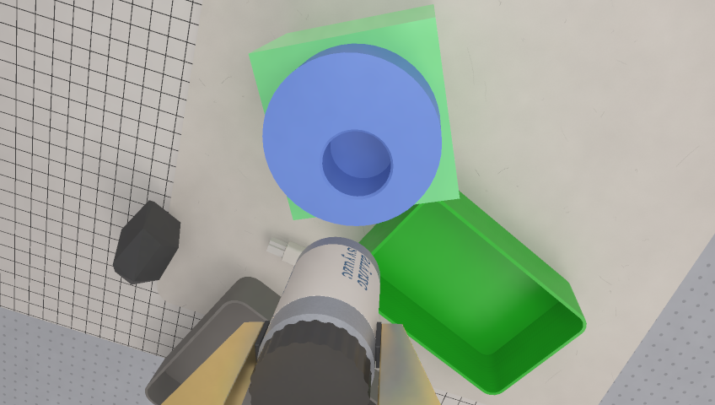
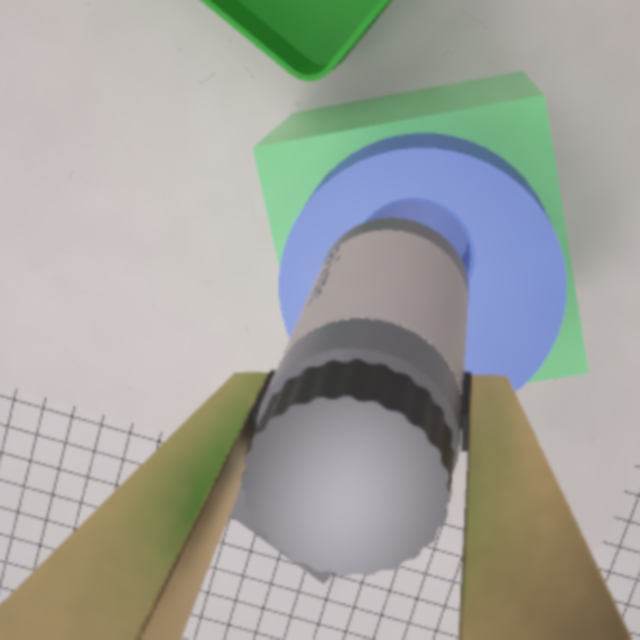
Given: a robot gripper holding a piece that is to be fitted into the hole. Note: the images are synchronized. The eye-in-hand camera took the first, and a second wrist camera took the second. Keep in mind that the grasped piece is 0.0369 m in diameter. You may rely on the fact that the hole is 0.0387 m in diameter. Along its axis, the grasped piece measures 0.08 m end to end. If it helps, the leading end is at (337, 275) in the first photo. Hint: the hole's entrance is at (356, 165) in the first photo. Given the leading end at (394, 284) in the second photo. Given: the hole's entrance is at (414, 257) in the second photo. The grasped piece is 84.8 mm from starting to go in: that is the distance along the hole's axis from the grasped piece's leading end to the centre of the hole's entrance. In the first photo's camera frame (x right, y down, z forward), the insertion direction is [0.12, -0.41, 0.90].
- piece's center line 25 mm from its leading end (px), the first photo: (330, 303)
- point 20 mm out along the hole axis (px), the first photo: (351, 178)
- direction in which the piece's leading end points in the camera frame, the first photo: [0.07, -0.30, 0.95]
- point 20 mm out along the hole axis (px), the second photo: (412, 275)
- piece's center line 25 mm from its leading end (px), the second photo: (383, 332)
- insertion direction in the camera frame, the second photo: [0.02, -0.19, 0.98]
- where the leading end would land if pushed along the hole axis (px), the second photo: (407, 204)
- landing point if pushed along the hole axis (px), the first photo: (360, 196)

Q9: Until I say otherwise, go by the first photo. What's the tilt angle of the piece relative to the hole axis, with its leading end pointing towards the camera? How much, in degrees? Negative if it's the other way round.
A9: -7

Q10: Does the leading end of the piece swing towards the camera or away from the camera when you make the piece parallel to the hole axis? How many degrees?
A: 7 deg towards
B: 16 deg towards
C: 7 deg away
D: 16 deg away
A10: A

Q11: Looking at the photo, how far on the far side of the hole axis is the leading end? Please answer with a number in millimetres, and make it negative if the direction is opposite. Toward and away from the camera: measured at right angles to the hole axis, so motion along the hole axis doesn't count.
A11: 17.2

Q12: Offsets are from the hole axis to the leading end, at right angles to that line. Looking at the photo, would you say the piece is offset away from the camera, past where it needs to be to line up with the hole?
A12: Yes

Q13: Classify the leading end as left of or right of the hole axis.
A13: right

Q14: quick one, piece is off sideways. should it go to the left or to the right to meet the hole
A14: to the left

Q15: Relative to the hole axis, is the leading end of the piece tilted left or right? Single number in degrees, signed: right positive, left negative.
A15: -1
